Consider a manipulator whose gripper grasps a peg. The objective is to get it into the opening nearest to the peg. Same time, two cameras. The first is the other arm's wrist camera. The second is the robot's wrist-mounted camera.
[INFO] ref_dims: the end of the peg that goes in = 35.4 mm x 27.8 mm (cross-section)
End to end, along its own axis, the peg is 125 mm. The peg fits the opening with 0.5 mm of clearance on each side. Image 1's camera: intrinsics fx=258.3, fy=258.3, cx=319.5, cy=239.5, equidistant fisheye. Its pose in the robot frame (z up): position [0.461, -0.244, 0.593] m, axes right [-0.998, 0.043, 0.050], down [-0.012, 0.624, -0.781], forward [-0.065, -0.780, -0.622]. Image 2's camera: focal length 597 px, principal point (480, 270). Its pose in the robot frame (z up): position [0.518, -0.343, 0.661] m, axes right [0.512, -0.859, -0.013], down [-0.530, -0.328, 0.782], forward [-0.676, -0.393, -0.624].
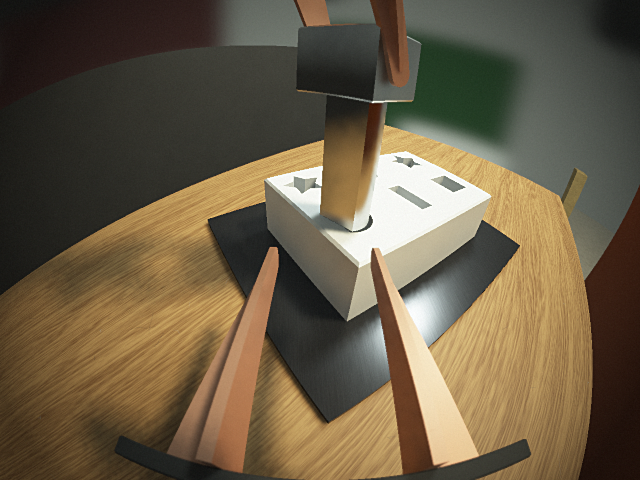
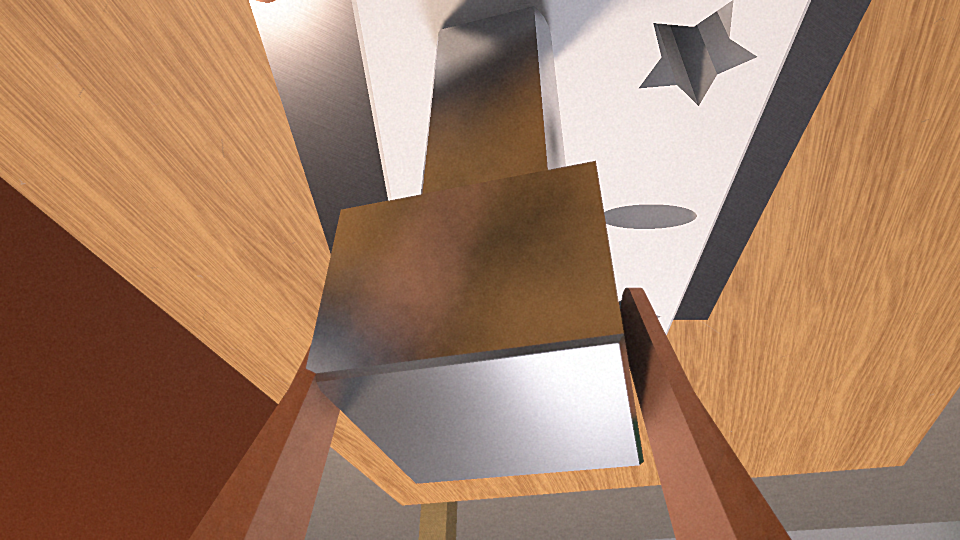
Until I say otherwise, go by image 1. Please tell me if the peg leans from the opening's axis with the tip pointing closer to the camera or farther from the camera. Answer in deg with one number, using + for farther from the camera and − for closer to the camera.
0
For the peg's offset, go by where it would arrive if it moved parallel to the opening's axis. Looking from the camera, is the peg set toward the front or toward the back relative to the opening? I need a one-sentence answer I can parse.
It is set toward the front.
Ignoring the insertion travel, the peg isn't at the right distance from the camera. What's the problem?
It's too close to the camera.
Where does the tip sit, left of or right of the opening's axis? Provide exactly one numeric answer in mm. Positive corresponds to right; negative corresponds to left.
-3.4
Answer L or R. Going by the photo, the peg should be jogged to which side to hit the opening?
R
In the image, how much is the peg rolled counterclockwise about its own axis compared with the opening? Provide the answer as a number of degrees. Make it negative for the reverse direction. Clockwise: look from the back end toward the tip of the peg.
15
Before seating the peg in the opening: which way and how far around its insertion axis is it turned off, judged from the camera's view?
counterclockwise 15°
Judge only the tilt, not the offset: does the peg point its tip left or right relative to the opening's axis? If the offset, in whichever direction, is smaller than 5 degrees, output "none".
none
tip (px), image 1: (343, 218)
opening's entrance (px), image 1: (348, 217)
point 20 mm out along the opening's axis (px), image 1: (351, 193)
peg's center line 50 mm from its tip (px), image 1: (351, 152)
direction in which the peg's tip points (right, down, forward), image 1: [-0.05, 0.78, 0.62]
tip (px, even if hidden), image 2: (494, 46)
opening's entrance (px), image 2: (494, 57)
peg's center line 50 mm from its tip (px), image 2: (494, 152)
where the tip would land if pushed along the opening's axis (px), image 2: (494, 44)
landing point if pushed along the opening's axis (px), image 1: (343, 219)
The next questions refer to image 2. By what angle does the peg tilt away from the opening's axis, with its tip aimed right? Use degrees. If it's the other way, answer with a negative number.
0
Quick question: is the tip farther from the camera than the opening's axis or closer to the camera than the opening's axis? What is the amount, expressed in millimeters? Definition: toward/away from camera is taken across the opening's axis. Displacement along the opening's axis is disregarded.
closer, 4.7 mm
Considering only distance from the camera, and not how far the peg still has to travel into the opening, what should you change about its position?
Move it farther from the camera
